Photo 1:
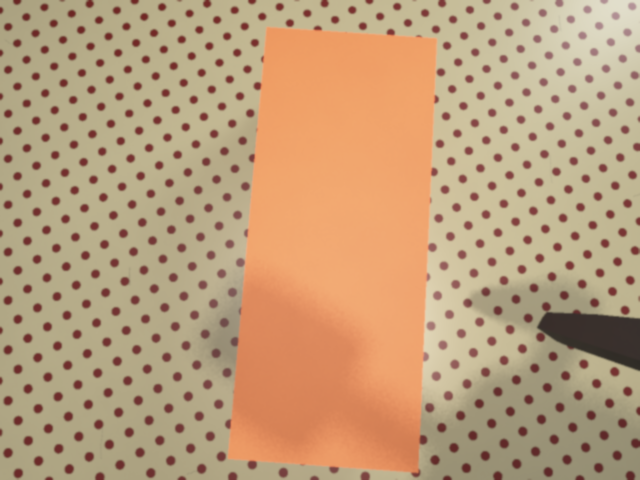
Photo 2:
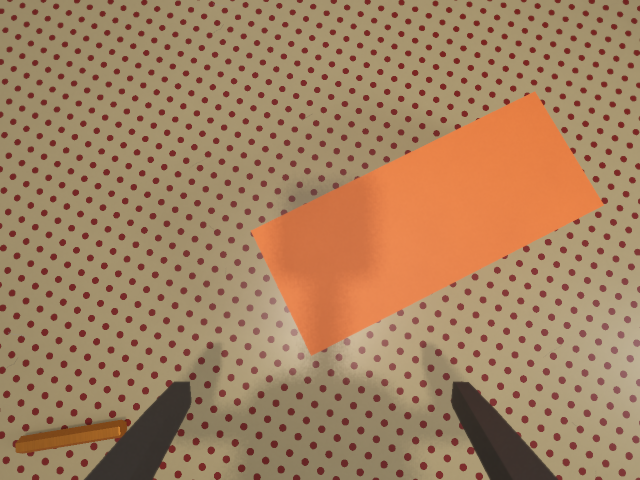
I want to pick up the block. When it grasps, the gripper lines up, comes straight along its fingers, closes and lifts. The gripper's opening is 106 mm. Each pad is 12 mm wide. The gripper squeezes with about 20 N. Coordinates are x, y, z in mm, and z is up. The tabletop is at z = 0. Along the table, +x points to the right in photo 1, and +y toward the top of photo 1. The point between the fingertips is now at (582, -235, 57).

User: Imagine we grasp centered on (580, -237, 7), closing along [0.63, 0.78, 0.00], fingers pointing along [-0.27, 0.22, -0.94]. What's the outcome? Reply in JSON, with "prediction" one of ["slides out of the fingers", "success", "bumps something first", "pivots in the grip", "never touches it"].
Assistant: {"prediction": "never touches it"}
